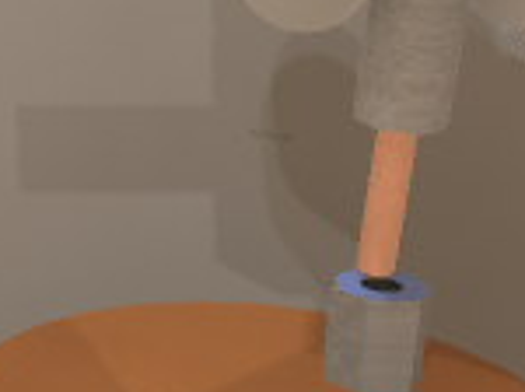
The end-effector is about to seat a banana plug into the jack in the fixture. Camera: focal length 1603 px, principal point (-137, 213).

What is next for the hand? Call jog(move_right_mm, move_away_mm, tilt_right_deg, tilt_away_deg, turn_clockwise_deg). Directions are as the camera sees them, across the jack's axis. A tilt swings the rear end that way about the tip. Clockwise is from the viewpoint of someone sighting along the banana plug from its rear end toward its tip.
jog(0.9, -2.7, -3, 5, 0)
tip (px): (374, 273)
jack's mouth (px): (381, 285)
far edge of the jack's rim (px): (382, 278)
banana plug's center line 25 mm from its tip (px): (410, 52)
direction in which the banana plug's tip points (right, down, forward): [-0.02, 0.91, 0.42]
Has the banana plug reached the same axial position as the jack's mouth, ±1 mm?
yes
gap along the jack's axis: 0.3 mm
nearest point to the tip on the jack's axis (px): (381, 282)
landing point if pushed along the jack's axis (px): (373, 275)
